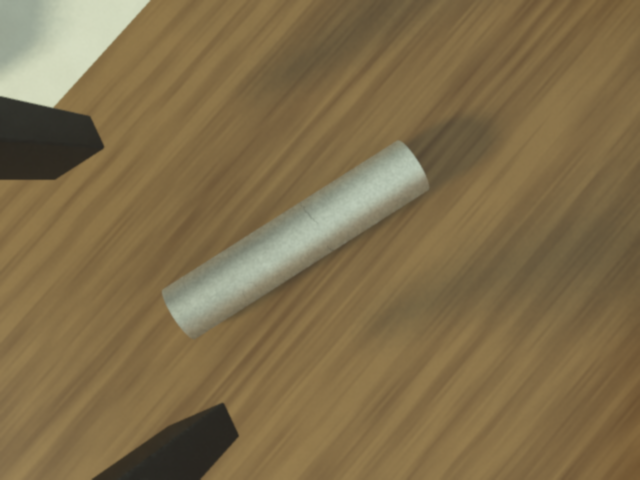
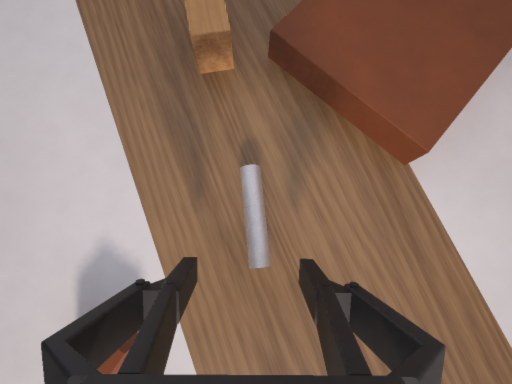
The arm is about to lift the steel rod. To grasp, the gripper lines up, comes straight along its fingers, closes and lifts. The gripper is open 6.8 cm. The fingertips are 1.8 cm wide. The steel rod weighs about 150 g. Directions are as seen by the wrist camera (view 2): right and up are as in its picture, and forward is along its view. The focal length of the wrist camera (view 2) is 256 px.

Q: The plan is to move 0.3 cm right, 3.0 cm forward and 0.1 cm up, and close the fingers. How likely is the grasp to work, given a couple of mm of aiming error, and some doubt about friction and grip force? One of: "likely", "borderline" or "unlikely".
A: likely

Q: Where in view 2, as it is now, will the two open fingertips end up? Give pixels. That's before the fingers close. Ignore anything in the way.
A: (210, 257) and (296, 258)

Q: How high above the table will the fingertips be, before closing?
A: 0.8 cm

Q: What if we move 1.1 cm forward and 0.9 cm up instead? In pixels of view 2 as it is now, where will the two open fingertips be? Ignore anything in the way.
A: (200, 252) and (296, 254)

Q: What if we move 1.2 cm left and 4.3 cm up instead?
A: (179, 205) and (281, 207)

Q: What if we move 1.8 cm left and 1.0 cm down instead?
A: (170, 284) and (272, 286)
